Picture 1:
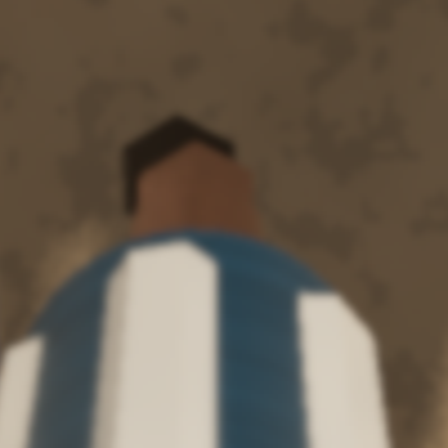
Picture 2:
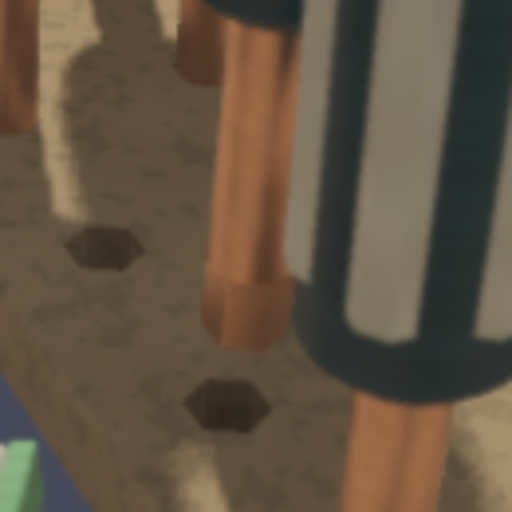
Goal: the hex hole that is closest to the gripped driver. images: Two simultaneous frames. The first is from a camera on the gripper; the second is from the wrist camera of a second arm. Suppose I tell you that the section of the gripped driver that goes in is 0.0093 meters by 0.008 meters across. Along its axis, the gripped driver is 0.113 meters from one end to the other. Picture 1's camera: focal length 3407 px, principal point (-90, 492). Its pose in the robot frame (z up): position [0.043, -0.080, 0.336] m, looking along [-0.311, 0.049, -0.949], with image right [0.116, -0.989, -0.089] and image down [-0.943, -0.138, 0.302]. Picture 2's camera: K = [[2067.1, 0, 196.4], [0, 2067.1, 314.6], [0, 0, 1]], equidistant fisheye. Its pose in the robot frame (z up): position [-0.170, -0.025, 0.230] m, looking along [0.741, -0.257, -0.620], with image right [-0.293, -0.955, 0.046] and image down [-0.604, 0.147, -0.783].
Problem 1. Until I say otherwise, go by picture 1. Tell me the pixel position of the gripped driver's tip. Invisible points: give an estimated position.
(197, 201)
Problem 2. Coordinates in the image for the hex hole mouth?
(179, 177)
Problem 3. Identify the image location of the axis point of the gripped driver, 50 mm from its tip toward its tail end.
(193, 429)
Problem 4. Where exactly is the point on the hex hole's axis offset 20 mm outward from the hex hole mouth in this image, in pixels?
(174, 239)
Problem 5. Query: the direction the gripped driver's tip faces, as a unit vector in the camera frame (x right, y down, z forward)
[0.08, -0.35, 0.93]
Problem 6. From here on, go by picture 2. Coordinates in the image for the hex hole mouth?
(227, 405)
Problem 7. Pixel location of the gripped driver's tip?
(243, 329)
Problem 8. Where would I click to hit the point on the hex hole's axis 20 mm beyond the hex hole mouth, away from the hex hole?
(238, 257)
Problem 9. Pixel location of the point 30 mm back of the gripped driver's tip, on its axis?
(269, 95)
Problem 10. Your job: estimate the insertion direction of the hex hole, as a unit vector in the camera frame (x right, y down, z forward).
[-0.05, 0.78, 0.62]
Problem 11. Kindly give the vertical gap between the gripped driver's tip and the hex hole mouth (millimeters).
10 mm
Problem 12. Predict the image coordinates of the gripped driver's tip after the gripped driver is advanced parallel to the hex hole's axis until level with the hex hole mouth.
(238, 399)
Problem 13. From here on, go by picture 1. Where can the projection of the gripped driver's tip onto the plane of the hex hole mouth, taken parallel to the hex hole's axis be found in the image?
(198, 172)
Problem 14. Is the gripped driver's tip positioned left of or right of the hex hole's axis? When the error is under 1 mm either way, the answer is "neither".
right
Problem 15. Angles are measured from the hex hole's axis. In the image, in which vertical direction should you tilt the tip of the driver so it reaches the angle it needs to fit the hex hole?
Down
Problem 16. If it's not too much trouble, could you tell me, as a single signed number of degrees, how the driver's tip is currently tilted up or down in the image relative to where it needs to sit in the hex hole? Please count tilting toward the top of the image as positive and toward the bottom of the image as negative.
+2.7°
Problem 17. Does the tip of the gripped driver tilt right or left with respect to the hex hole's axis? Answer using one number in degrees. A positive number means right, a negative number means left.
-0.3
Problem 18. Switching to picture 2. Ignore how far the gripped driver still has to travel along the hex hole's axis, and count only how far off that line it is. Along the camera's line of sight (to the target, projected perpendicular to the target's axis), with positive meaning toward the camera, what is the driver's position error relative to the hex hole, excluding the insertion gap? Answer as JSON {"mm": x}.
{"mm": -1}
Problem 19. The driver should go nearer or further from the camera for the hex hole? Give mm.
Nearer, 1 mm.
